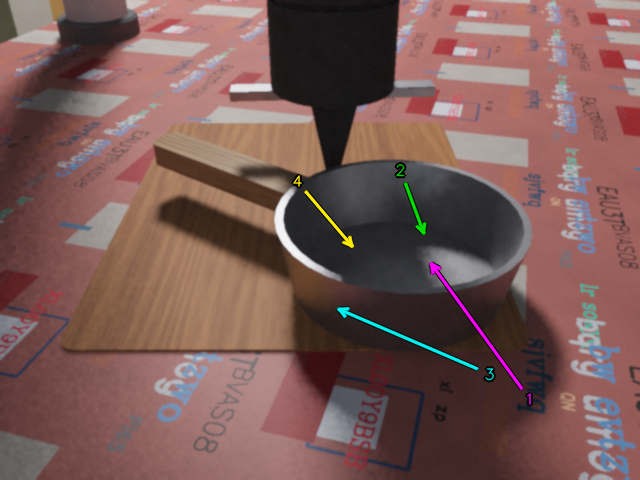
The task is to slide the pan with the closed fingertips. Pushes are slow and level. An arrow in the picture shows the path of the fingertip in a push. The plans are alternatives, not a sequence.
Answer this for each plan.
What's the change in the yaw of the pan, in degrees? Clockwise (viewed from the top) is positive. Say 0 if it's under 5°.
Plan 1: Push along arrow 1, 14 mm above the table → -14
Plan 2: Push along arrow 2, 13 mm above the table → 18
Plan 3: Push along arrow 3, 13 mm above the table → 28
